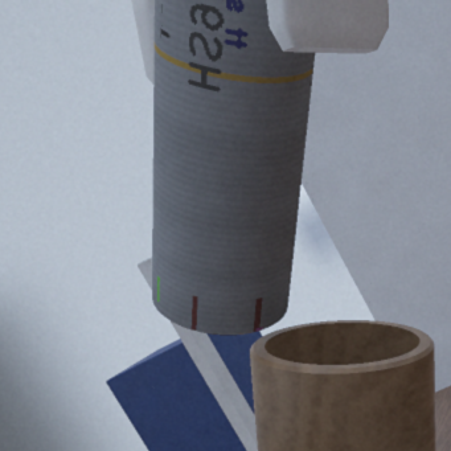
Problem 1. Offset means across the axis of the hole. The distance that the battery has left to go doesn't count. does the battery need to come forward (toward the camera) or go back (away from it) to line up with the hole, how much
forward, 6 mm

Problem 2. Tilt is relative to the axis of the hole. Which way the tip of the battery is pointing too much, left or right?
It points too much to the left.

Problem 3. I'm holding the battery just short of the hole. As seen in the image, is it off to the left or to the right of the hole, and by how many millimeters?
To the left, 13 mm

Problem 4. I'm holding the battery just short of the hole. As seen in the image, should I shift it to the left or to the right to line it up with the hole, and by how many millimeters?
To the right, 13 mm

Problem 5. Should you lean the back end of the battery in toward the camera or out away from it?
away

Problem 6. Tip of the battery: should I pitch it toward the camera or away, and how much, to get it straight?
Toward, 17°

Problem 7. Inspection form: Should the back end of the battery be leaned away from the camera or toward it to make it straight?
The back end should be leaned 17° away from the camera.
